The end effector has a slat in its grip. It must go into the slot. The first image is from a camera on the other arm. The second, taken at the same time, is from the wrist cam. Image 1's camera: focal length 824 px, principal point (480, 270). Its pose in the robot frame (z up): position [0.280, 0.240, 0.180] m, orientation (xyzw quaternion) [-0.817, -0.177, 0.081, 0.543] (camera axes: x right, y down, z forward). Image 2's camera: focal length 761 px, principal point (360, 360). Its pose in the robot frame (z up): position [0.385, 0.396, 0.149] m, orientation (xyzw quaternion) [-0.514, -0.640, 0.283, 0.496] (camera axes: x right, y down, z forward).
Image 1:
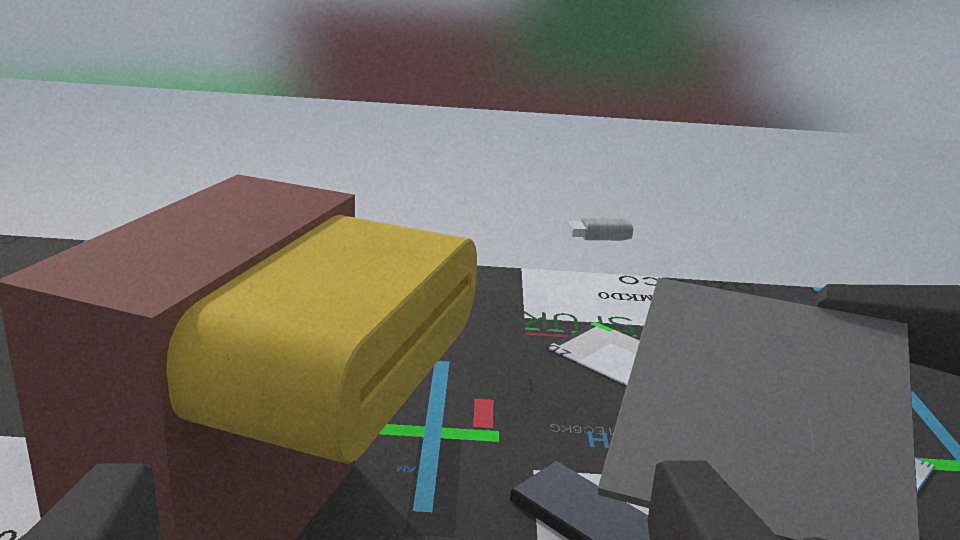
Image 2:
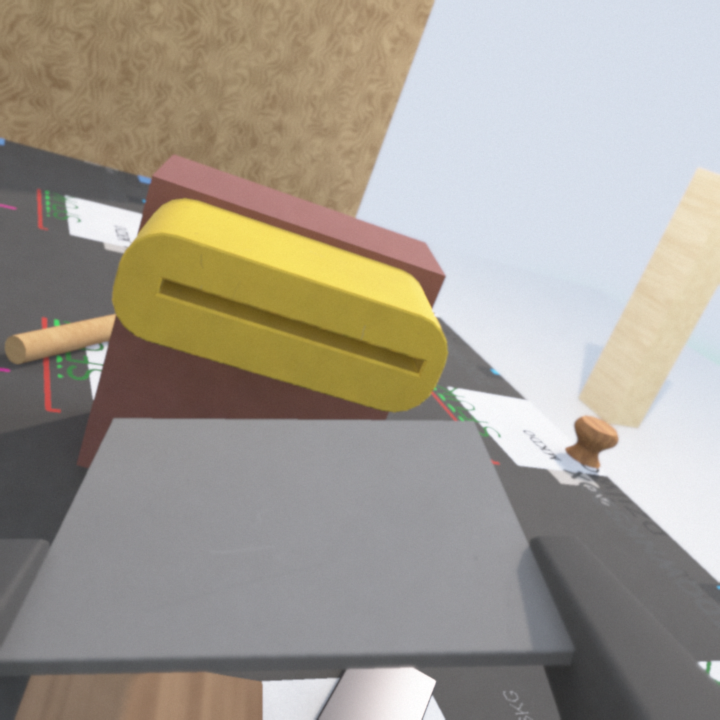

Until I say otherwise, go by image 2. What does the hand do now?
Turn the slat 18° clockwise, as seen from its back end. Then slide it straight in.
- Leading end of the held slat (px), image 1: (631, 372)
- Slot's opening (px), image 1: (424, 329)
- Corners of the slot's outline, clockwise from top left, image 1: (471, 272), (470, 284), (361, 406), (361, 390)
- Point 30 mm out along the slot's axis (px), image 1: (539, 354)
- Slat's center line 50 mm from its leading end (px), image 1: (859, 423)
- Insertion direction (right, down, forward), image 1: [-0.94, -0.18, 0.27]
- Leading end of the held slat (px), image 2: (297, 425)
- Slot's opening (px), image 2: (295, 329)
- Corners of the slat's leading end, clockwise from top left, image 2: (116, 418), (471, 420), (469, 431), (117, 429)
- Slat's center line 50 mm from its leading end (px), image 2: (294, 603)
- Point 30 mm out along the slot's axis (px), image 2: (295, 378)
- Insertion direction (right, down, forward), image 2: [-0.08, -0.39, 0.92]
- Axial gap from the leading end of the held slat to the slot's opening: 52.2 mm
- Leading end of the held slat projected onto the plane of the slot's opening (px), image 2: (297, 328)
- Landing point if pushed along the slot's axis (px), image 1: (424, 328)
